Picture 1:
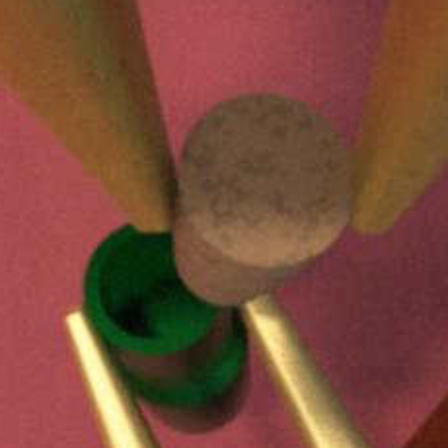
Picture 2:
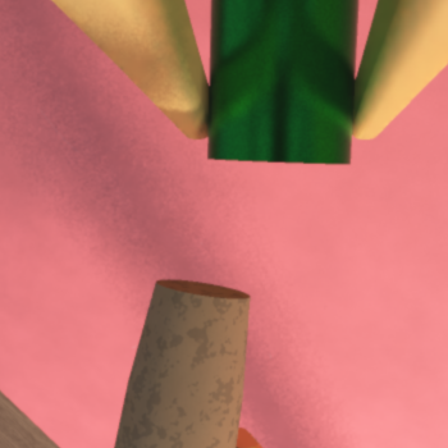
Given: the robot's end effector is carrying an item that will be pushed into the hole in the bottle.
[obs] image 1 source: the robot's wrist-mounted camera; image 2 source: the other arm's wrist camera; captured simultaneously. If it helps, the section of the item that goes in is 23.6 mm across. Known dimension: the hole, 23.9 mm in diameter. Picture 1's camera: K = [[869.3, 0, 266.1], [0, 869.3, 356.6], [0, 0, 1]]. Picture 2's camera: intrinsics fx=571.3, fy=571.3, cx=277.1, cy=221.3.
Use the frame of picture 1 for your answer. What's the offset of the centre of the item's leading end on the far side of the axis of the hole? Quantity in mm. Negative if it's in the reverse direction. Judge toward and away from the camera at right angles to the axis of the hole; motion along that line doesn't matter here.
-6

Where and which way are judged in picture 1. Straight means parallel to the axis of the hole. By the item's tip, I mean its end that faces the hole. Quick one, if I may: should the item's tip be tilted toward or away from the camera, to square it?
Toward

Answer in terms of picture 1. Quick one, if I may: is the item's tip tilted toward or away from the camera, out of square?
Away
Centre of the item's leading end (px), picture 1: x=227, y=254
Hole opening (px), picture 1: x=154, y=285
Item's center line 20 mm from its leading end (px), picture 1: x=244, y=223
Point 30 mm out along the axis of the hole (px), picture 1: x=134, y=240
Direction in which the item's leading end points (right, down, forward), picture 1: [-0.18, 0.14, 0.97]
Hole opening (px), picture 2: x=279, y=161
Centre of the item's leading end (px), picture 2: x=203, y=288
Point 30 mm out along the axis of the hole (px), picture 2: x=274, y=297
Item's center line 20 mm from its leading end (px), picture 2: x=186, y=384
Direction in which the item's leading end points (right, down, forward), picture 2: [0.17, -0.99, 0.00]
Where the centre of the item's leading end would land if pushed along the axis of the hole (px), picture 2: x=206, y=159
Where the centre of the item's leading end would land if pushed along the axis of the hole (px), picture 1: x=232, y=292
